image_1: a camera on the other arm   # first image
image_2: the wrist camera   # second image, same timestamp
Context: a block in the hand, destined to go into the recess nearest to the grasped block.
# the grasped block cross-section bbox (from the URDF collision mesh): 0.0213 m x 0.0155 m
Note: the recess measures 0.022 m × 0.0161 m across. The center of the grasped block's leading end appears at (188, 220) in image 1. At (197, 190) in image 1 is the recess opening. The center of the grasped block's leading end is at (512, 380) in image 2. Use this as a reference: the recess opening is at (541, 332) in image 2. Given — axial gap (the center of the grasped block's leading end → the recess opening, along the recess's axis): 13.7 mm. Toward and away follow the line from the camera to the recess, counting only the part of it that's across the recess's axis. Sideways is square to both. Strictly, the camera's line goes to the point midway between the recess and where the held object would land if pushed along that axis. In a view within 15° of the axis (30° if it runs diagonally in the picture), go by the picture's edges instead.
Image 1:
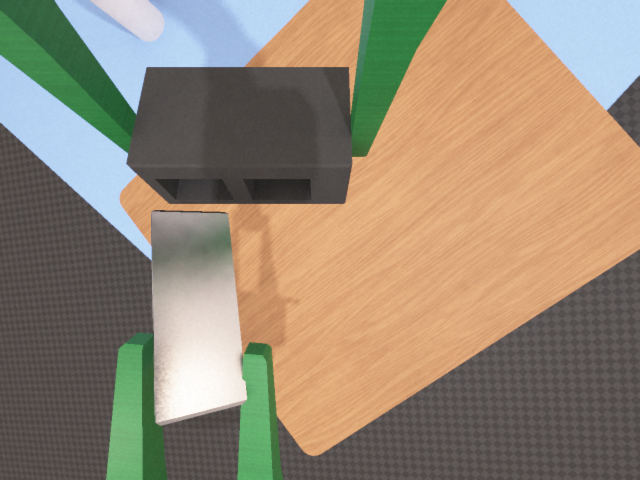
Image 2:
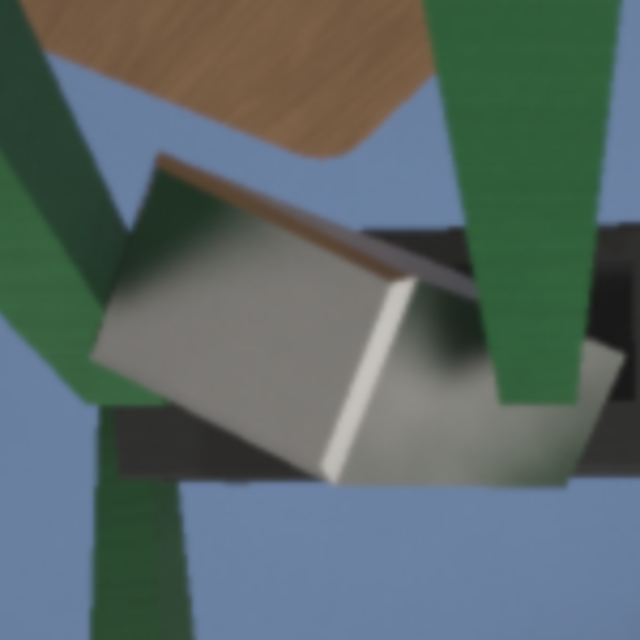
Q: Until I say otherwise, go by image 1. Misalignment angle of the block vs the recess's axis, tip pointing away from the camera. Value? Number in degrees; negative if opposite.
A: 4

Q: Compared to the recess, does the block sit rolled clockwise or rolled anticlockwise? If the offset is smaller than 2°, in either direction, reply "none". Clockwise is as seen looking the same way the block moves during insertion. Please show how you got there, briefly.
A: Across its tip, its midline runs from (154, 219) to (220, 220)
Matched to the recess, that would run from (158, 225) to (219, 214)
So it's rolled about 27° clockwise
Answer: Clockwise

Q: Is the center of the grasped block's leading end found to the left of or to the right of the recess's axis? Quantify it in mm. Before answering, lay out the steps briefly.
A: Tip at (188, 220), recess at (197, 190)
Gap along the axis ≈ 13.7 mm
Pushed straight in, it lands at (194, 181)
Its miss has a component of 4.5 px to the left
Scale that way ≈ 3.17 px/mm
Offset = 4.5 / 3.17 = 1.4 mm
Answer: 1.4 mm left

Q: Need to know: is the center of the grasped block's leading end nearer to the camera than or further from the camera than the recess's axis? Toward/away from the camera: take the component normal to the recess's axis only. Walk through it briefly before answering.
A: Tip at (188, 220), recess at (197, 190)
Gap along the axis ≈ 13.7 mm
Pushed straight in, it lands at (194, 181)
Its miss has a component of 8.4 px nearer to the camera
Scale that way ≈ 1.27 px/mm
Offset = 8.4 / 1.27 = 6.6 mm
Answer: Nearer

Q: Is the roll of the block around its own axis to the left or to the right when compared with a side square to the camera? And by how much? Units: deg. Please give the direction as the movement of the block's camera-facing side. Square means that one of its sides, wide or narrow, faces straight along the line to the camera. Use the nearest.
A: 7° right

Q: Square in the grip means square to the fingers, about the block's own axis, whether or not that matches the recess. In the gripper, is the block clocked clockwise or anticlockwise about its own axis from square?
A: Clockwise

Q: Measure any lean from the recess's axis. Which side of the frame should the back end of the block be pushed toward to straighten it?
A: Left
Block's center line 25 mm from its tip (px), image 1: (193, 298)
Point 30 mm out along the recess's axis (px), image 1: (186, 274)
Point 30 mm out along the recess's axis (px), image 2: (495, 294)
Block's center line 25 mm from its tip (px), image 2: (418, 358)
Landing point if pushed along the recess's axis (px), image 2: (532, 390)

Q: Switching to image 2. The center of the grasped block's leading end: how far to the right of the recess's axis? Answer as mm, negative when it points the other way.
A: -1.2

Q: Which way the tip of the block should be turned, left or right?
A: It should be turned to the left.

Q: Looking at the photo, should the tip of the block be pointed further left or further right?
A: It should be pointed further left.
